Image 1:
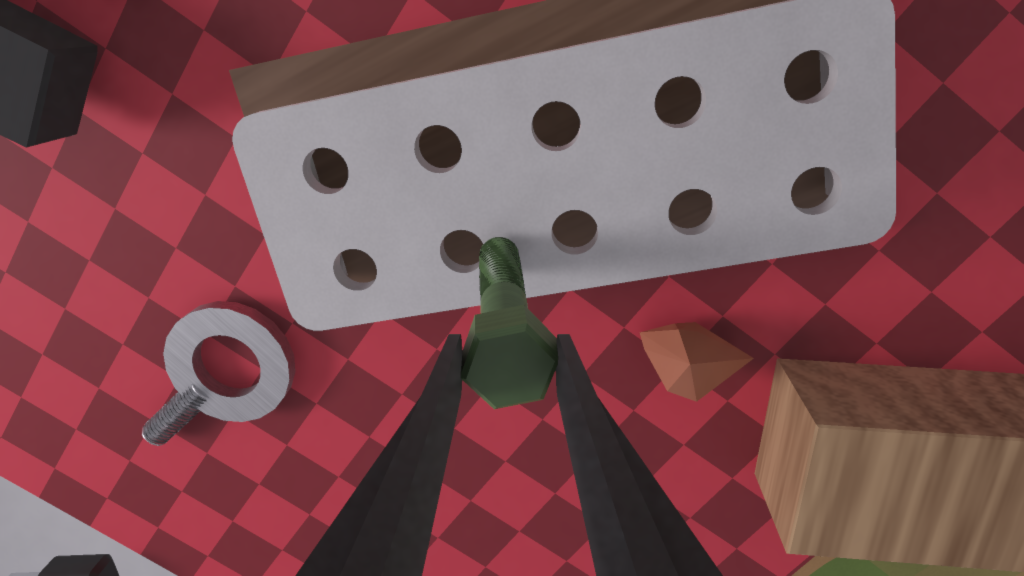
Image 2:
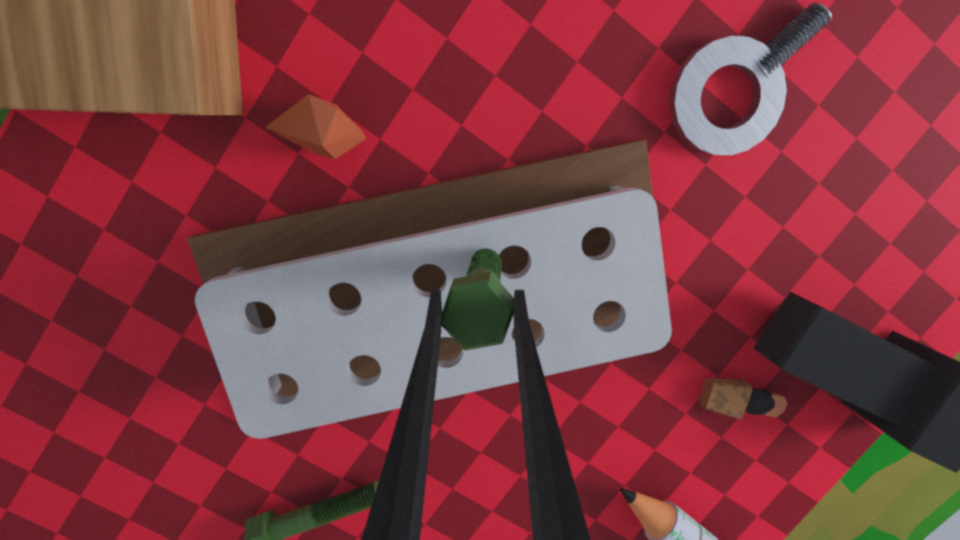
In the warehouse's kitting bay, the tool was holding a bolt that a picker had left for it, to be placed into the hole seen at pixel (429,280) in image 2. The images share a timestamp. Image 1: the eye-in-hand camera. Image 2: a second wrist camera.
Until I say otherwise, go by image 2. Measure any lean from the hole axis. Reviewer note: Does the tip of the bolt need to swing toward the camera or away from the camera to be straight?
The tip needs to swing 3° toward the camera.
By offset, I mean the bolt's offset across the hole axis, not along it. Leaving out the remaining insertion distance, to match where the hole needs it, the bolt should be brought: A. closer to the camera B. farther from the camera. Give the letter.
B
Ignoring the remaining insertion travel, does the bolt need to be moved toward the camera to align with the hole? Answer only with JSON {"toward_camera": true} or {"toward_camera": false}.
{"toward_camera": false}
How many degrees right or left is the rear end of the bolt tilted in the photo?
7° left.
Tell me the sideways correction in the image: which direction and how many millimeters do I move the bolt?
Left, 19 mm
